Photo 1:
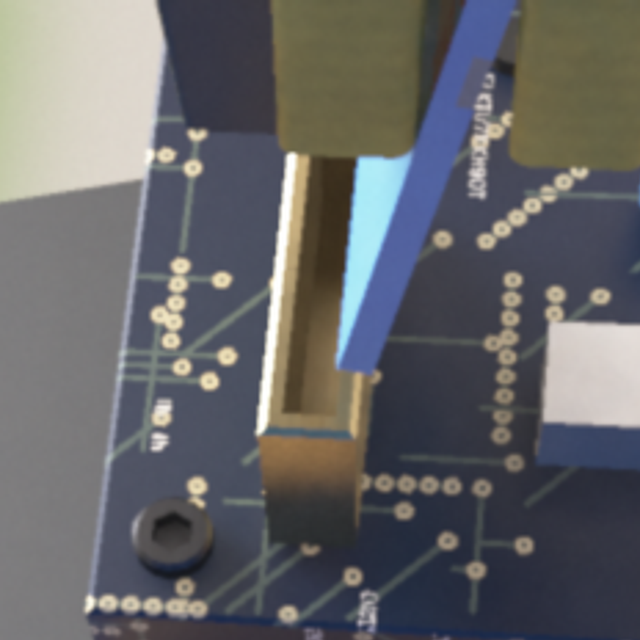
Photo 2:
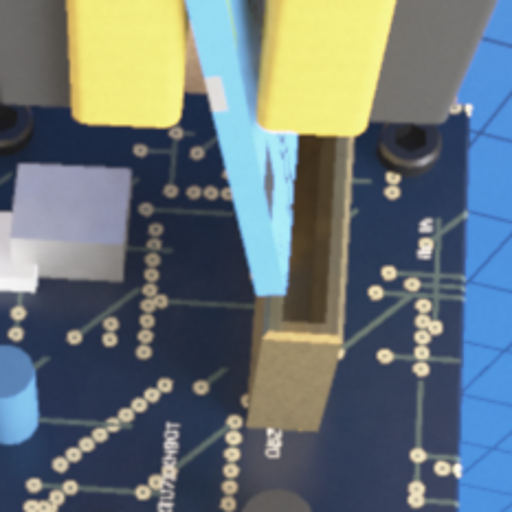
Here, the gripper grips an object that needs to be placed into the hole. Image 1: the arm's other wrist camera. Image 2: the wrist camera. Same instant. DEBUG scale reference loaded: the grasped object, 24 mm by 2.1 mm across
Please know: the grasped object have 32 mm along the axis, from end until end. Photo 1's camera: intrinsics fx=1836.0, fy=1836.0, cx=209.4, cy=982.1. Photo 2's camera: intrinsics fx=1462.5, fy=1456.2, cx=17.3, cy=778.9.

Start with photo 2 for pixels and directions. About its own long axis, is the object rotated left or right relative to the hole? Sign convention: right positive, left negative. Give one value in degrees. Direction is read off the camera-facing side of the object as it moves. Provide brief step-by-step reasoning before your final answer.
Across its leading end, its midline runs from [268, 153] to [296, 151]
Matched to the hole, that would run from [268, 153] to [296, 151]
So it's rolled about 0°
Answer: 0
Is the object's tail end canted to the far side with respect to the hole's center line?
No
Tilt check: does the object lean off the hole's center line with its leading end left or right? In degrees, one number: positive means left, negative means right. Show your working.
Leading end at [282, 152]
10 mm back along its center line: [266, 63]
If it were straight, that would be at [298, 54]
The difference has a component of 30.7 px left
At about 14.53 px/mm, that's 30.7 / 14.53 = 2.1 mm
Its tail end leans asin(2.1 / 10) = 12° that way, so its leading end points right
Answer: -12
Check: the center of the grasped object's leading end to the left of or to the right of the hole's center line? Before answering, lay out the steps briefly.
Leading end at [282, 152], hole at [312, 180]
Gap along the axis ≈ 2.9 mm
Pushed straight in, it lands at [277, 178]
Its miss has a component of 34.7 px left
Scale that way ≈ 13.0 px/mm
Offset = 34.7 / 13.0 = 2.7 mm
Answer: Left
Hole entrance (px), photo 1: [327, 235]
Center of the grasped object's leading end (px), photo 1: [370, 206]
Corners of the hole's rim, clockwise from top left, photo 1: [318, 65], [370, 66], [336, 416], [281, 413]
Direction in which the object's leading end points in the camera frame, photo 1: [-0.15, 0.29, 0.95]
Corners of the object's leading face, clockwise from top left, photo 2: [278, 16], [306, 13], [285, 295], [257, 296]
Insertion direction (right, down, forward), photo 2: [0.06, 0.26, 0.96]
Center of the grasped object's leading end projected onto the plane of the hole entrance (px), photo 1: [370, 238]
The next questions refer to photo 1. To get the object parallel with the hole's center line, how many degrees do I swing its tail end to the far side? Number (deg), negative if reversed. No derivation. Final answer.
-2
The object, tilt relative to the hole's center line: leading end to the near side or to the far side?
Near side
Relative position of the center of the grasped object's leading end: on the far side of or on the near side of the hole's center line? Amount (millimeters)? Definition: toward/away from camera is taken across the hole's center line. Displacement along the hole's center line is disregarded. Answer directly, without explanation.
0.3 mm to the near side
